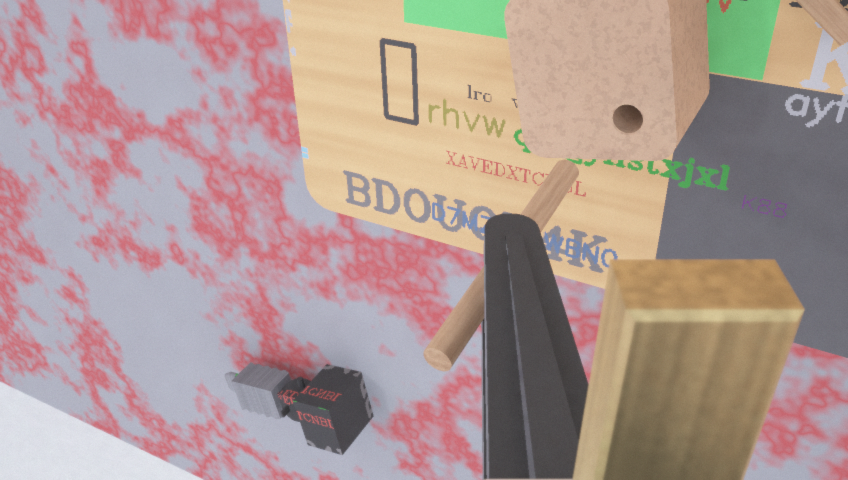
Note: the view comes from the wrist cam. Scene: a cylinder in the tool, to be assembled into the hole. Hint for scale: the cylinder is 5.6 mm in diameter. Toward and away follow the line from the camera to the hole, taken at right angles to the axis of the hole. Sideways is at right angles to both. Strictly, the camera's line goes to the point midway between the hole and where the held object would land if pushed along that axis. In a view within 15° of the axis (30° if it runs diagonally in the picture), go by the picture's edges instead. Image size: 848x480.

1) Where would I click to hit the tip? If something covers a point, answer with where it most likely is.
(566, 170)

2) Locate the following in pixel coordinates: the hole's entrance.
(627, 119)

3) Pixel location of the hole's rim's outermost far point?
(618, 130)

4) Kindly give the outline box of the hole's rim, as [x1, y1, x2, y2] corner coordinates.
[612, 105, 642, 133]

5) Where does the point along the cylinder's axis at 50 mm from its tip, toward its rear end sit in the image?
(464, 319)

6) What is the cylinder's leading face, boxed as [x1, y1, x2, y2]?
[555, 159, 578, 180]

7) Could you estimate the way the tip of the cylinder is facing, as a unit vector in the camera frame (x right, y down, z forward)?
[0.49, -0.61, 0.63]

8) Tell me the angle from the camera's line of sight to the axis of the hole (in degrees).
29°

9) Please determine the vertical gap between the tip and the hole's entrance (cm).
1.27 cm

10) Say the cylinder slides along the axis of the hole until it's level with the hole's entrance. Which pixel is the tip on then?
(586, 146)

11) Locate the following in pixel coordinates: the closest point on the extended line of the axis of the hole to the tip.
(609, 143)

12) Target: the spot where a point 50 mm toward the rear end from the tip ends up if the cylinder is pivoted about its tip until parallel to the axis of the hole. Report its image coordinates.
(467, 294)

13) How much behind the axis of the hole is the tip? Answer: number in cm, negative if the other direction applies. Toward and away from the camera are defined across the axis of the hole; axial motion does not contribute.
1.18

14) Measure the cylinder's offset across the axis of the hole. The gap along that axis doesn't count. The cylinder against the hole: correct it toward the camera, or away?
toward the camera

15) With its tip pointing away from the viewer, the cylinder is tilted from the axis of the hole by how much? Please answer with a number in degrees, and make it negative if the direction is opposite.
-7

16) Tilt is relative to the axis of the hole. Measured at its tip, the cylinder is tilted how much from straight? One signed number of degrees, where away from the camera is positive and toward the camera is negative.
-7°

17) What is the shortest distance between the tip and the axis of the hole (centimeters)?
1.23 cm
